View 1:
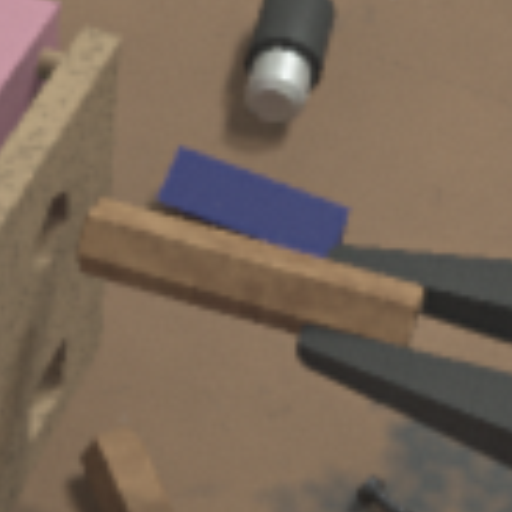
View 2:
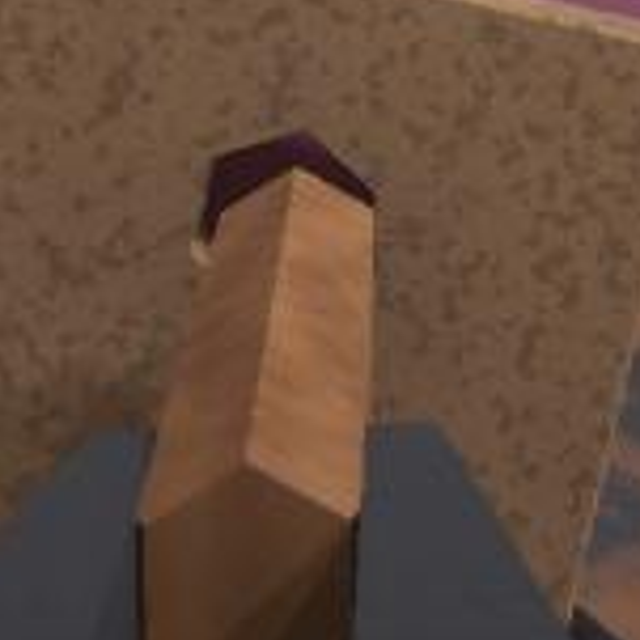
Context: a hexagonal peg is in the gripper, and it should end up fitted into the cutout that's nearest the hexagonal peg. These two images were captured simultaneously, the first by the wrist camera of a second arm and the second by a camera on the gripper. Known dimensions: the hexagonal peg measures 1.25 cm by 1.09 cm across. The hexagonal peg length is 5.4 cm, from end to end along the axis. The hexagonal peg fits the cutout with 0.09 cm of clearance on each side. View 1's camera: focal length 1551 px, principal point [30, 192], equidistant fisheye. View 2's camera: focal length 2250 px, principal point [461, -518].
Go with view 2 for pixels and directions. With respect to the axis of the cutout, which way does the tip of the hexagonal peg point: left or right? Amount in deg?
Left, 1°
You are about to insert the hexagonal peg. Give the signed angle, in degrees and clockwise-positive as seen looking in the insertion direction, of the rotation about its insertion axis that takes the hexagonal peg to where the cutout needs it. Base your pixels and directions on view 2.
+15°
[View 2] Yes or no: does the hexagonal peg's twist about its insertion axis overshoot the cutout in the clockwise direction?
No
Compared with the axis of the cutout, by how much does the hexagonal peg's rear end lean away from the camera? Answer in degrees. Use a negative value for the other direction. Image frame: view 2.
-2
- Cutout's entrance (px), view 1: [52, 229]
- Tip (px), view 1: [89, 234]
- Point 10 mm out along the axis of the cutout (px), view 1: [109, 248]
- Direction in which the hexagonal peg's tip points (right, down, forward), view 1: [-0.92, -0.26, 0.30]
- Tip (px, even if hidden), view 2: [297, 253]
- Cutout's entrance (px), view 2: [284, 224]
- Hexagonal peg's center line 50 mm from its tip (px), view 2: [253, 550]
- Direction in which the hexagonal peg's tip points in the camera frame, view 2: [-0.03, 0.05, 1.00]
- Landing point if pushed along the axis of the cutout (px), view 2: [303, 227]
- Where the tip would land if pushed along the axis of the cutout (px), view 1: [55, 223]
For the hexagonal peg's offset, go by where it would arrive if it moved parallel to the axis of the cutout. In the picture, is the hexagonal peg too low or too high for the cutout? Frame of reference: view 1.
It's too high in the picture.
